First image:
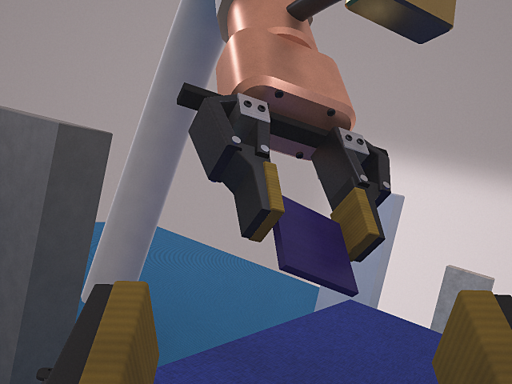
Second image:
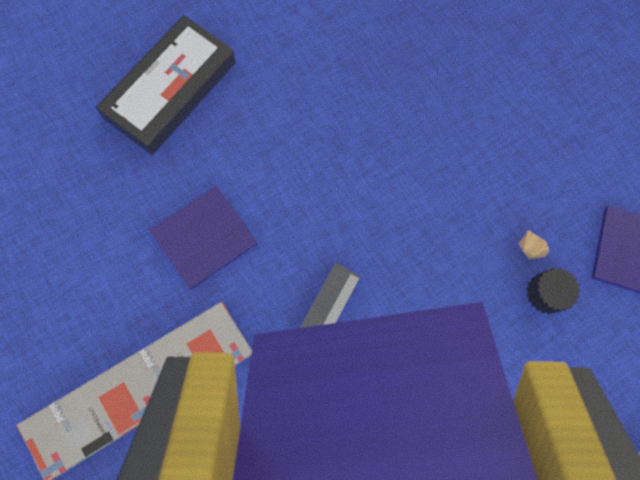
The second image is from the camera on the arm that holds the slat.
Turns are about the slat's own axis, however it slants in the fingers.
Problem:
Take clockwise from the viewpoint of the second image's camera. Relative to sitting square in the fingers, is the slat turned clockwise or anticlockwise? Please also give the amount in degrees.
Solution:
anticlockwise, 13°
